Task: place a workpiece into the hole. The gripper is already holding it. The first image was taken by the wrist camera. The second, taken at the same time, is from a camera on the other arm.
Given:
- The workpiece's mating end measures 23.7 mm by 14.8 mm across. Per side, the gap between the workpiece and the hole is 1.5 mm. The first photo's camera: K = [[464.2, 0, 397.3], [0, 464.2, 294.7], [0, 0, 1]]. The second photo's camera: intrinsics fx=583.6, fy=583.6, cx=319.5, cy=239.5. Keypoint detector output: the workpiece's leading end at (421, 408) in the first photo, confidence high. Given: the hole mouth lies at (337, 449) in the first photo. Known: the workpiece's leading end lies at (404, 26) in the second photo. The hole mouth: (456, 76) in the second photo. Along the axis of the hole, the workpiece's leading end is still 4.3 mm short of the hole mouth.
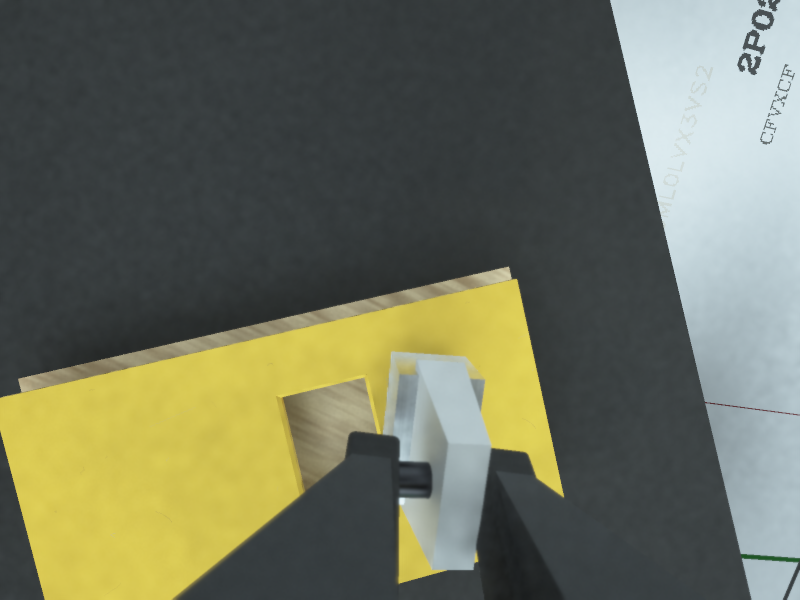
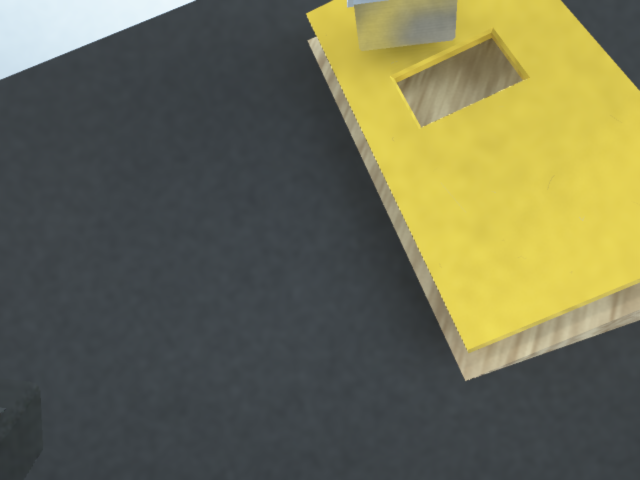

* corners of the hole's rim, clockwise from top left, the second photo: (393, 76), (491, 30), (525, 77), (420, 125)
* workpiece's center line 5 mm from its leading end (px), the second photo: (404, 10)
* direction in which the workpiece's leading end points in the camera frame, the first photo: [-0.11, -0.17, 0.98]
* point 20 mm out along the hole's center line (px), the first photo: (331, 492)
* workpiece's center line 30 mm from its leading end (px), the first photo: (456, 495)
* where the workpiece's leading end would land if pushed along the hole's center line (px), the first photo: (418, 403)
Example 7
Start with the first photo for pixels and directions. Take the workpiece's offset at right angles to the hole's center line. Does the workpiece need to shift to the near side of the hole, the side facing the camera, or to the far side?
far
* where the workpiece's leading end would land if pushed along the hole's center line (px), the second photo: (407, 38)
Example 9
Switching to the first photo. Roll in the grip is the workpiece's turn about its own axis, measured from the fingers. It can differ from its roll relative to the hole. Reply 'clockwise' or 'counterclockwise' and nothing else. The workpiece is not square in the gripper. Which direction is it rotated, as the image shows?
counterclockwise
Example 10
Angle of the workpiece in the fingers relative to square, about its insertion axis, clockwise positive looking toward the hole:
-2°
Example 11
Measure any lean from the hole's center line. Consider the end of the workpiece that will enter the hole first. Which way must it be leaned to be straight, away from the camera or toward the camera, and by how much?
Away from the camera, 9°
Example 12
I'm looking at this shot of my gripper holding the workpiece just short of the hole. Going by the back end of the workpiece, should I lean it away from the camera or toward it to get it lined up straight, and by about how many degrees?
Toward the camera, 9°
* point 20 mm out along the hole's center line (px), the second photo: (448, 14)
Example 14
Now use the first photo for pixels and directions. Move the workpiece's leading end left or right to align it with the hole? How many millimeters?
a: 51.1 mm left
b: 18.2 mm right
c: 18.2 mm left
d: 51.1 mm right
c
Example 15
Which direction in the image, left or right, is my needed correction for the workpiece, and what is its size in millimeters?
Left, 18.2 mm
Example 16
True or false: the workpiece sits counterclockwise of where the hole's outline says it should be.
False.
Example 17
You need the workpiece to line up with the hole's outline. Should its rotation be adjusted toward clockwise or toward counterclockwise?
It should be adjusted toward counterclockwise.
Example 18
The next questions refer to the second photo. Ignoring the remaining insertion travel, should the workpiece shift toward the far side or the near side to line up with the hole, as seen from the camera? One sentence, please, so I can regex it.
It should shift toward the near side.
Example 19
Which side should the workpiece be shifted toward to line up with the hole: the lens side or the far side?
the lens side
